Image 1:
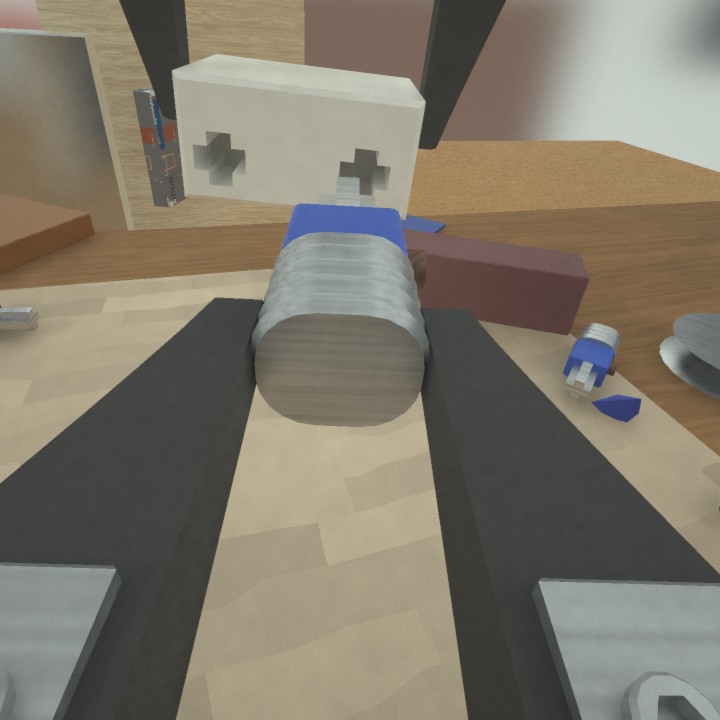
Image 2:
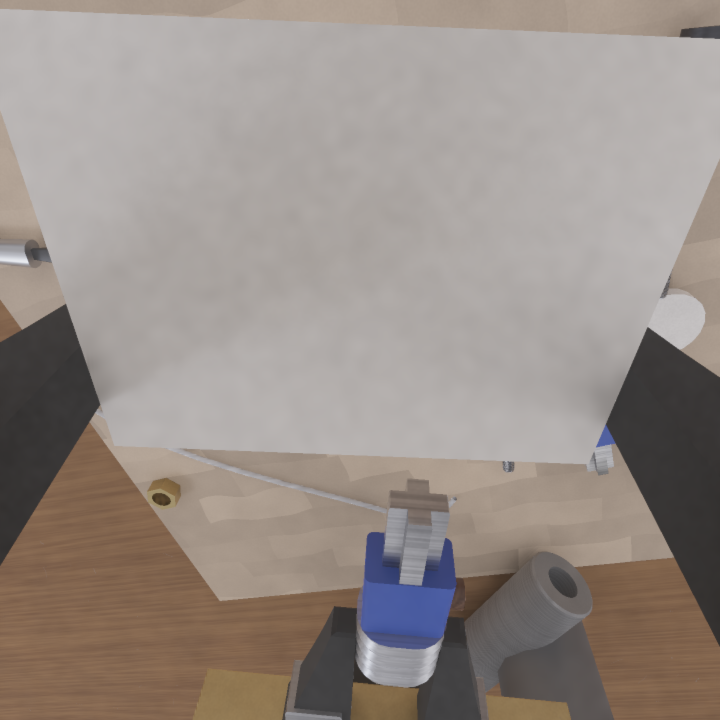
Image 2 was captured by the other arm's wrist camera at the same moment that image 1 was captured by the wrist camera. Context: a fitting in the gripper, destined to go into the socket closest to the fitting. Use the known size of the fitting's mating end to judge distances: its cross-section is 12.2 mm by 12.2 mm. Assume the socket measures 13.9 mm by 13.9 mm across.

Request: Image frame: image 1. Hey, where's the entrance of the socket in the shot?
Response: (364, 176)
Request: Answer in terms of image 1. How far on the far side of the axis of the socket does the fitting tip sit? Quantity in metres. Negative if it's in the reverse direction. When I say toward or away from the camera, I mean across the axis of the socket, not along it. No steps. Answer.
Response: -0.002
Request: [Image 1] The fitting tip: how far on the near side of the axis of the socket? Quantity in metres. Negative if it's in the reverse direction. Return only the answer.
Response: 0.002
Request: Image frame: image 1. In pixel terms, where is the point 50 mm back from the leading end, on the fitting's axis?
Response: (341, 322)
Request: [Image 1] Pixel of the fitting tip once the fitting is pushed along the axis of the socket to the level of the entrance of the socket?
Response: (348, 168)
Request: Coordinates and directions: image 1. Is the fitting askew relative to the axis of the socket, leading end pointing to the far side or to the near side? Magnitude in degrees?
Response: 0 deg
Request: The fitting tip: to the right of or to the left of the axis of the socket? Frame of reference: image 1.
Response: Left
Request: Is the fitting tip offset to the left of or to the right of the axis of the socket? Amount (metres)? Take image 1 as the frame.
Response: Left, 0.004 m
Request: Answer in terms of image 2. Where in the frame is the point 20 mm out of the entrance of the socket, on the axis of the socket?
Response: (446, 464)
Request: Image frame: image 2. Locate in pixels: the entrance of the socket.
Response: (462, 381)
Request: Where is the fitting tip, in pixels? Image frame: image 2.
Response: (419, 501)
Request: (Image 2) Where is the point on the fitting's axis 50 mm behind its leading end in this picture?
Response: (398, 628)
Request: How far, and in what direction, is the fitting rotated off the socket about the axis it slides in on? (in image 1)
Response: 3 degrees counterclockwise
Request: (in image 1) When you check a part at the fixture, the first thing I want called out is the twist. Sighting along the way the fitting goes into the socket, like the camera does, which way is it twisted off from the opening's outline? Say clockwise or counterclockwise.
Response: counterclockwise
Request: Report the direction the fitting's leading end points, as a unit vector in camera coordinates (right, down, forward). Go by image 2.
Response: [0.03, -0.83, -0.56]
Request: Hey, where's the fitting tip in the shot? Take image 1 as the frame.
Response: (347, 204)
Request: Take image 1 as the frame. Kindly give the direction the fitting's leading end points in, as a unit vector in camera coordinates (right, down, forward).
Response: [0.00, -0.60, 0.80]
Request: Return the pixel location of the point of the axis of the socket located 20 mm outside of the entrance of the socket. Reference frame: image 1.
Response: (365, 200)
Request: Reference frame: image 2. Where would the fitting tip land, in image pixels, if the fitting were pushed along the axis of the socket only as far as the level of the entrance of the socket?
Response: (437, 386)
